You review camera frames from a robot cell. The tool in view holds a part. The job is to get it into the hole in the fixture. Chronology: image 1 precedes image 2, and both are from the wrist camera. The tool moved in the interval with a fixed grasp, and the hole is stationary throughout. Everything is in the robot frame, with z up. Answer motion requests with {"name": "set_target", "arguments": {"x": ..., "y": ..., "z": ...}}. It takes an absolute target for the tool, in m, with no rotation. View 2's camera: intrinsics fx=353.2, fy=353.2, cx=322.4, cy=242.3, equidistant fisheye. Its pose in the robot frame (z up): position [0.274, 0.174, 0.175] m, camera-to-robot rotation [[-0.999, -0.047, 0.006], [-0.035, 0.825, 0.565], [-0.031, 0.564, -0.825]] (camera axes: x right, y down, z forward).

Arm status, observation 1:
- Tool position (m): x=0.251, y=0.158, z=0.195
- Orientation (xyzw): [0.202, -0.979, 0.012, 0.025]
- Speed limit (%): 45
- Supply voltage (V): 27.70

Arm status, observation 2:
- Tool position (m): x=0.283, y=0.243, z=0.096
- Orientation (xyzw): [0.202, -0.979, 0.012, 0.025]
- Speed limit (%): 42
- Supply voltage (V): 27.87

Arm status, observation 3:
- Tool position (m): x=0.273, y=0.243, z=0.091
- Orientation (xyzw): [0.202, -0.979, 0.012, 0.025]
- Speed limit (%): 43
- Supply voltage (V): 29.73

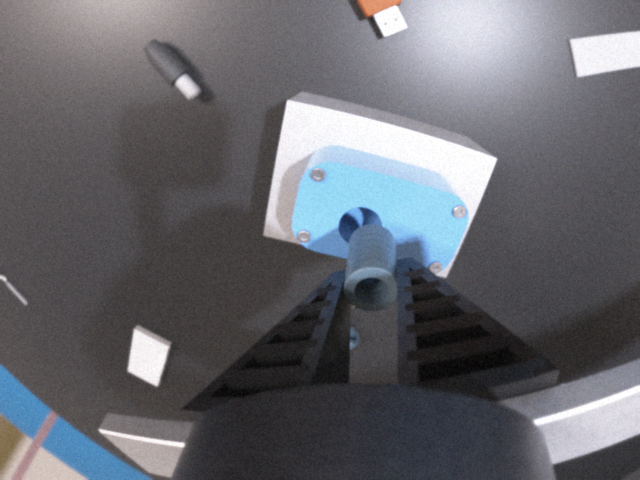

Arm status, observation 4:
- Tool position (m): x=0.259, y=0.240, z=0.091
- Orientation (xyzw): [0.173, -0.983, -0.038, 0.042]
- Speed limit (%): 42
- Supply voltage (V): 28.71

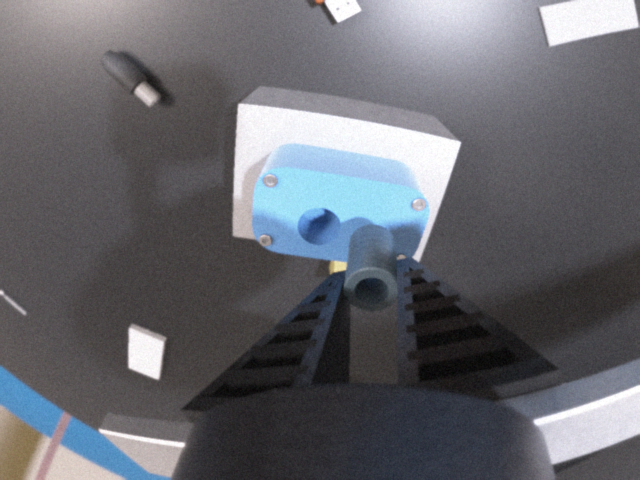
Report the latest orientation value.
[0.173, -0.983, -0.038, 0.042]

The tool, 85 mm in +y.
{"name": "set_target", "arguments": {"x": 0.259, "y": 0.325, "z": 0.091}}
